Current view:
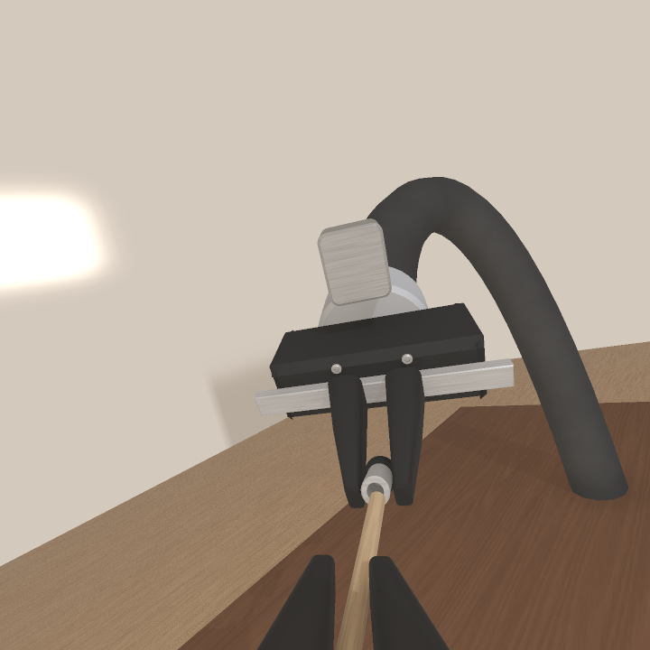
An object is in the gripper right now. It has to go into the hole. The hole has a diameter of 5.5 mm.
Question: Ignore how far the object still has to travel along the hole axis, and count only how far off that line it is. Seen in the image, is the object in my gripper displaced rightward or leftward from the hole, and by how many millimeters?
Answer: Rightward, 1.2 mm

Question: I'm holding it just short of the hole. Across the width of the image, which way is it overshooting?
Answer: To the right.

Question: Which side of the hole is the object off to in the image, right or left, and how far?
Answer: Right, 1.2 mm

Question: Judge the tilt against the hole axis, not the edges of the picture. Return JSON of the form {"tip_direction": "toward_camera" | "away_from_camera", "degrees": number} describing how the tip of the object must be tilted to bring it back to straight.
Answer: {"tip_direction": "away_from_camera", "degrees": 21}

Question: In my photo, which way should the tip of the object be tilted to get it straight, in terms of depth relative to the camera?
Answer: Away from the camera
